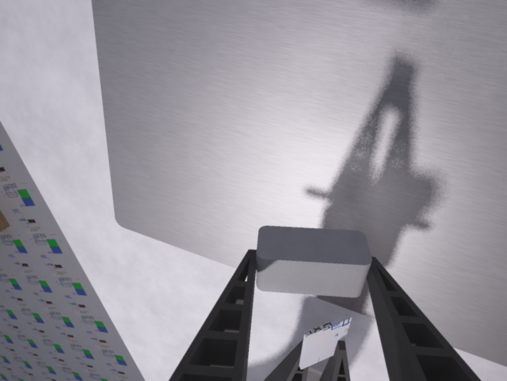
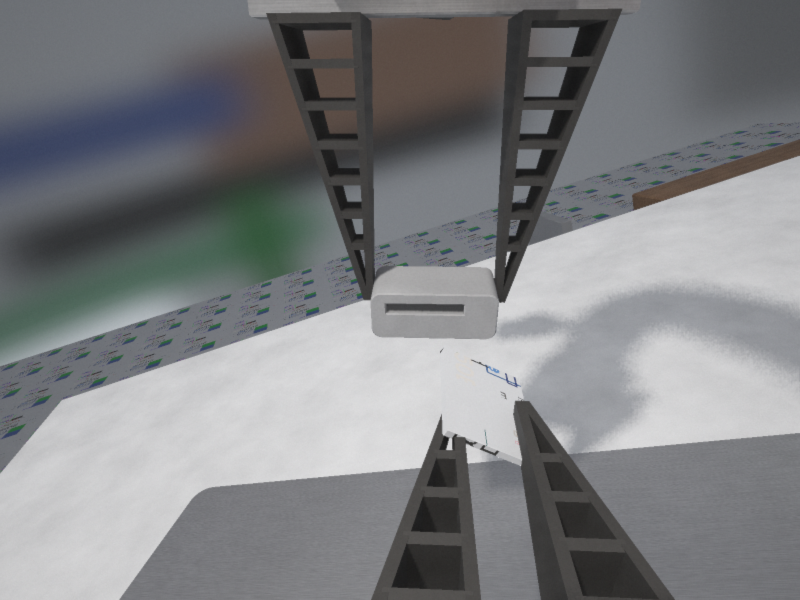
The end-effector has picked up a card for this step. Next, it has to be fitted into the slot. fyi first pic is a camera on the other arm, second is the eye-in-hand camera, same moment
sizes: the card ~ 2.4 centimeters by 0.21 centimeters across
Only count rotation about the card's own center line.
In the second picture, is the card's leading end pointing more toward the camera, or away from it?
away

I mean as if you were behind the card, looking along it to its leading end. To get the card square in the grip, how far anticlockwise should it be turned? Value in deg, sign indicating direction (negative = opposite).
27
